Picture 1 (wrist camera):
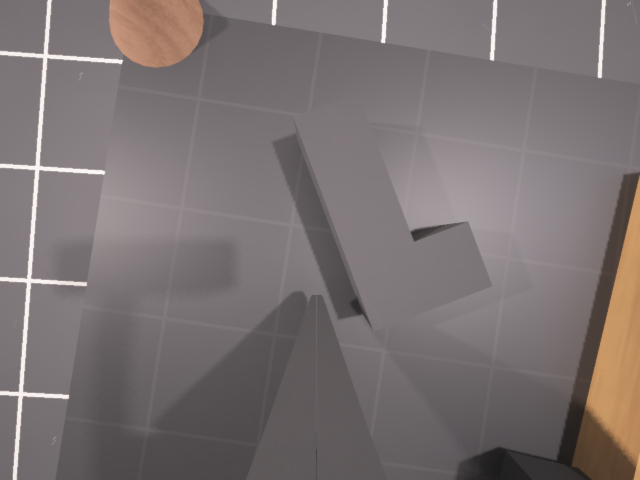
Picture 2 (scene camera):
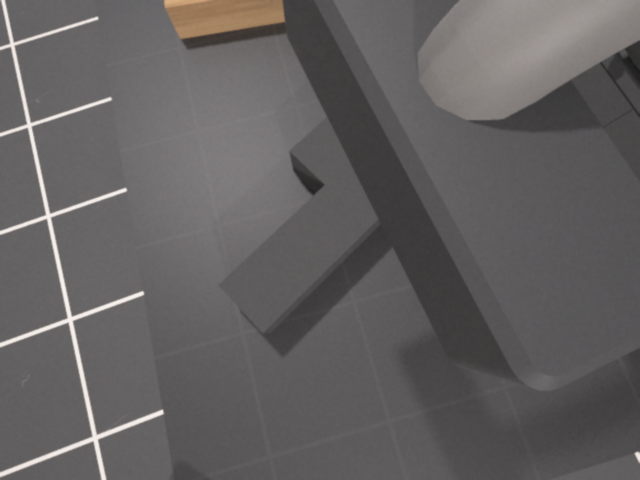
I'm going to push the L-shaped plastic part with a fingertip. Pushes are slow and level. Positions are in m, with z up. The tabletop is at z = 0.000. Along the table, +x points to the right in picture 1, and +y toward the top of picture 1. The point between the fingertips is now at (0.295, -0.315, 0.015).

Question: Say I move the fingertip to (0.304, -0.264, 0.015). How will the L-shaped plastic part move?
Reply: It slides, and turns clockwise by about 10° (seen from above).

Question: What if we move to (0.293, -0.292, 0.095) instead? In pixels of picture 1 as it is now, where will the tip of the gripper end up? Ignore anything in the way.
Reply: (294, 261)
